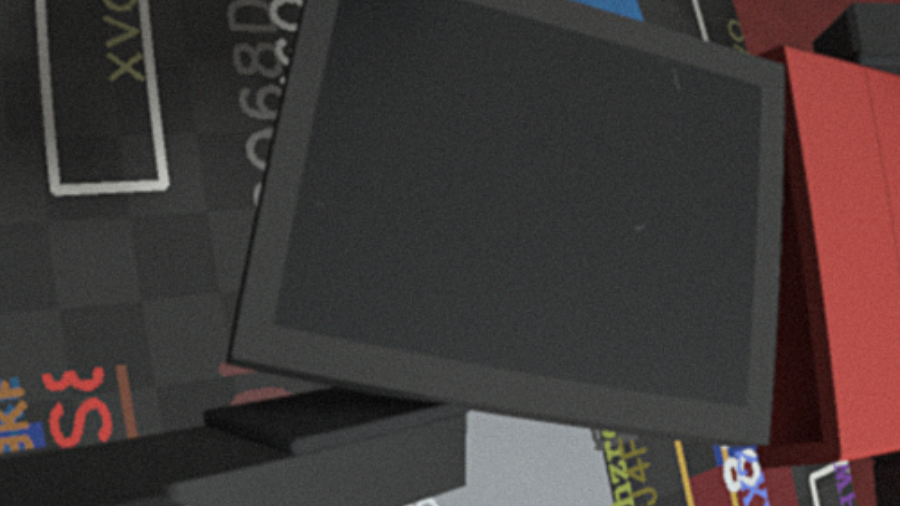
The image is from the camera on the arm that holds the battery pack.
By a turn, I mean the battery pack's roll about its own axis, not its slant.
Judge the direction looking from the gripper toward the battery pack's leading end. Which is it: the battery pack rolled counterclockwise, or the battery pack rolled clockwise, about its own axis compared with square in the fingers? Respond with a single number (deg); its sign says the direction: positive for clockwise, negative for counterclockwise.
-17
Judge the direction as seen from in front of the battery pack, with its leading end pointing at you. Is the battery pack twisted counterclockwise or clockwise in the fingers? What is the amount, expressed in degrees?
clockwise, 17°
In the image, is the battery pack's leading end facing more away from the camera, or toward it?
away
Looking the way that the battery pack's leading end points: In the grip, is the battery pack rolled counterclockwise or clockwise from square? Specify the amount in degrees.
counterclockwise, 17°
